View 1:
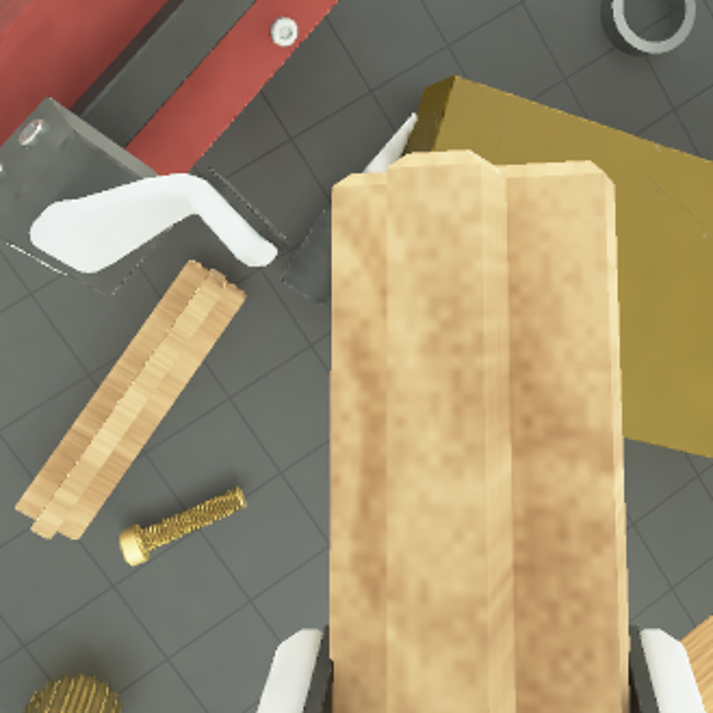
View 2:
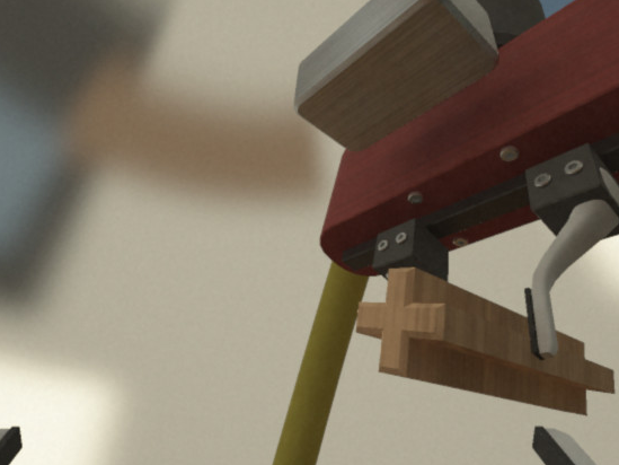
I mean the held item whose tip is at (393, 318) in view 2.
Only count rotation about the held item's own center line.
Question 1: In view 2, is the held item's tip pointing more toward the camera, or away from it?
Toward
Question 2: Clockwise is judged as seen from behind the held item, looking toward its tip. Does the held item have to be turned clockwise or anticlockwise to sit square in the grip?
Clockwise
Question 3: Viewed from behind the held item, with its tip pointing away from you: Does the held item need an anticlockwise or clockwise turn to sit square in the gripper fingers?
Clockwise
